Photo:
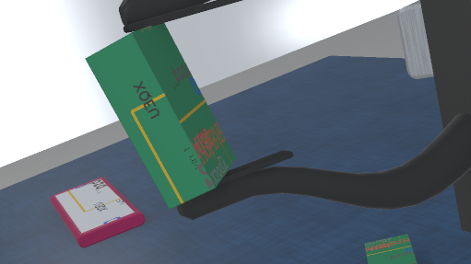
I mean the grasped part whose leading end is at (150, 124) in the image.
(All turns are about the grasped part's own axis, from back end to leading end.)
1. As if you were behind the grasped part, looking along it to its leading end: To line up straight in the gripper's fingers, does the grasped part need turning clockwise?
no
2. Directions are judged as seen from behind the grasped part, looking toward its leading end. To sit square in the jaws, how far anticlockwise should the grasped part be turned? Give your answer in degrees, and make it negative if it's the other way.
13
